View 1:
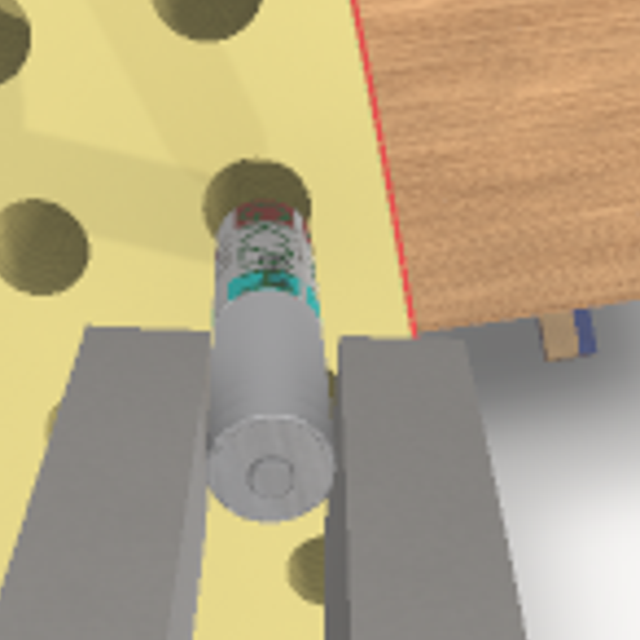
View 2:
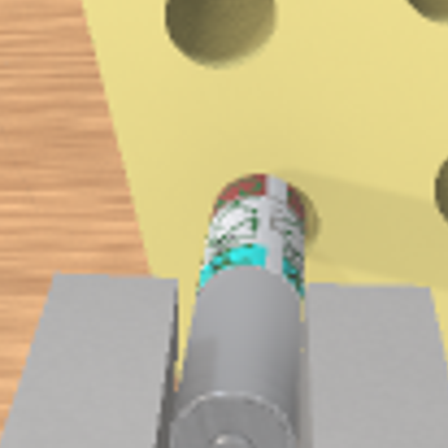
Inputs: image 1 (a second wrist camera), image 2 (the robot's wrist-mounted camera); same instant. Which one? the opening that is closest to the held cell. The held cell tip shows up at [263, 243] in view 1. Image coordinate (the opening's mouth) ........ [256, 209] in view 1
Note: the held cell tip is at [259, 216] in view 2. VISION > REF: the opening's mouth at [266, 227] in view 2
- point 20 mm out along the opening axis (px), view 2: [266, 314]
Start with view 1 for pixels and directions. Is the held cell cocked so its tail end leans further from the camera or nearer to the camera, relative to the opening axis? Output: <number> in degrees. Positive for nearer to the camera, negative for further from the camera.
0
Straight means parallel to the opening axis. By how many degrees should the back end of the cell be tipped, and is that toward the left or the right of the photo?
2°, toward the left.
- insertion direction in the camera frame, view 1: [0.13, -0.36, 0.92]
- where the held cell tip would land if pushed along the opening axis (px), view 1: [264, 232]
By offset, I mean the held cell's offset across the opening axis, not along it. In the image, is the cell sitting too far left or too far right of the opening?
Right
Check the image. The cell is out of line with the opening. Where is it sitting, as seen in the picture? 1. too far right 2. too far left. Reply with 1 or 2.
1
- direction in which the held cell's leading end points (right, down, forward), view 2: [0.18, -0.36, 0.92]
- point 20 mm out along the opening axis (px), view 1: [250, 289]
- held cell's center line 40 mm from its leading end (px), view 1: [270, 445]
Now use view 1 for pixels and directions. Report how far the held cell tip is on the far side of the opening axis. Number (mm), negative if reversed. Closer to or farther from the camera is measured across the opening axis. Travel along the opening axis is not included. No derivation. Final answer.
2.7
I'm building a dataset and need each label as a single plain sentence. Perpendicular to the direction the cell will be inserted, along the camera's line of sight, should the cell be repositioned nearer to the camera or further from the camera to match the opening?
It should be repositioned nearer to the camera.
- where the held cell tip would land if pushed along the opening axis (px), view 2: [259, 205]
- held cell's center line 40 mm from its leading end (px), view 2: [235, 419]
